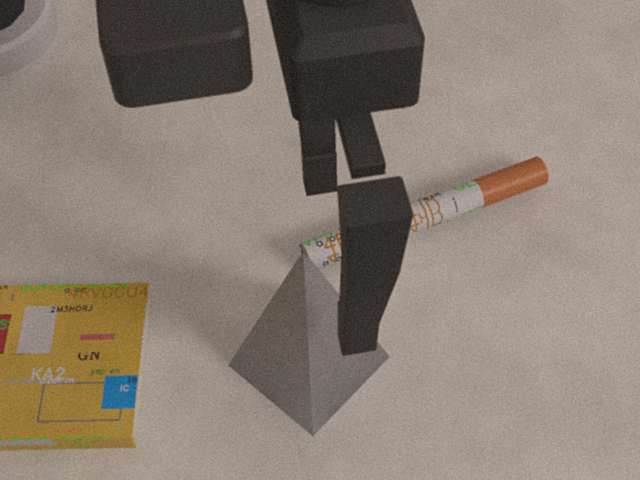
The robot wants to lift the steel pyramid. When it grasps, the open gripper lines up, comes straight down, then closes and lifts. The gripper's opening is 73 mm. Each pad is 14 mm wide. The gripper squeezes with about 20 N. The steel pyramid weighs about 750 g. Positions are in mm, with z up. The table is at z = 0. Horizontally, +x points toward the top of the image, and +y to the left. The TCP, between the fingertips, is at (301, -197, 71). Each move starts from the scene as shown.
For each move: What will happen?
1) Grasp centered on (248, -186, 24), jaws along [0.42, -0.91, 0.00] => The fingers miss it, and close on air.
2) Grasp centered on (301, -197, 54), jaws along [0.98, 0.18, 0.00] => It slips out as the fingers close.
